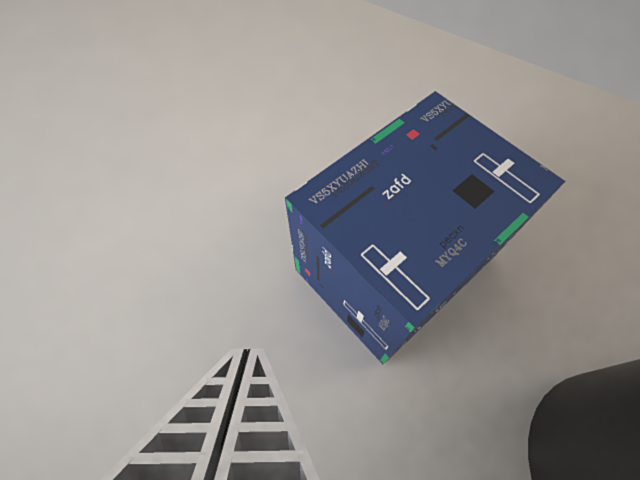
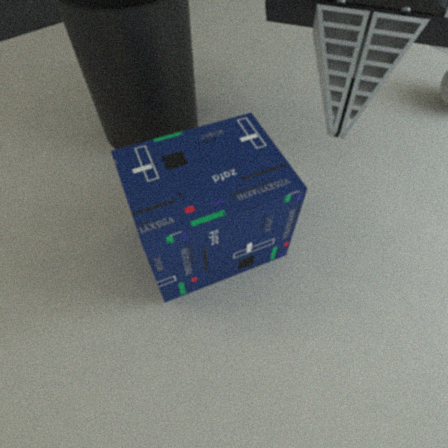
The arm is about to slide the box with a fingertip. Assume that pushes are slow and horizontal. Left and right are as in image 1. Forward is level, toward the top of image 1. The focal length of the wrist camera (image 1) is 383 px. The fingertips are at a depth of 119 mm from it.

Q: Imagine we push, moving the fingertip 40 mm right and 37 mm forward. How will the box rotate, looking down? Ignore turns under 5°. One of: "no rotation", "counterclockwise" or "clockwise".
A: no rotation

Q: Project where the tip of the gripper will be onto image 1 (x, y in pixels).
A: (372, 254)
